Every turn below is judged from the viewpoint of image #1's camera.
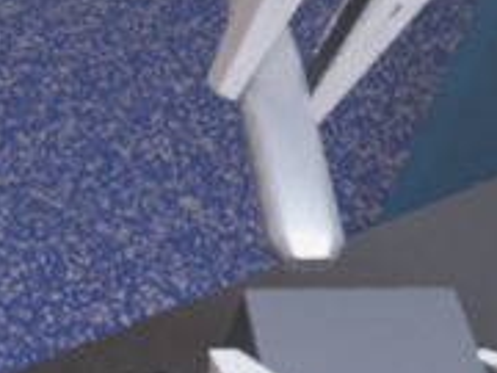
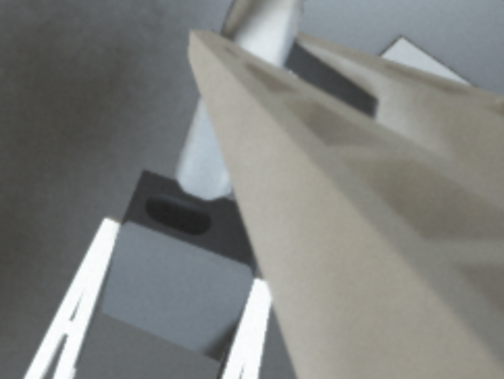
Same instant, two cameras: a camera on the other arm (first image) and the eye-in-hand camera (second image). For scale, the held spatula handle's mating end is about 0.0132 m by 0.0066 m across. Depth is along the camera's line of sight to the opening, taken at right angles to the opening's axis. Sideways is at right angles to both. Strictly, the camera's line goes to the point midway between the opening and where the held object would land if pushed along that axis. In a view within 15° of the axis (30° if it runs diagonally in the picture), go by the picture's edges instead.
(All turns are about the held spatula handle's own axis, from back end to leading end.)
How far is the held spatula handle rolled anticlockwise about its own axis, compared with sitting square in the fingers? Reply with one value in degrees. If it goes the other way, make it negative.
25
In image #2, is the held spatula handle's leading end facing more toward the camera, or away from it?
Away
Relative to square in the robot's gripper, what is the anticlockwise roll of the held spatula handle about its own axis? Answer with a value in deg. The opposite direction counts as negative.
25
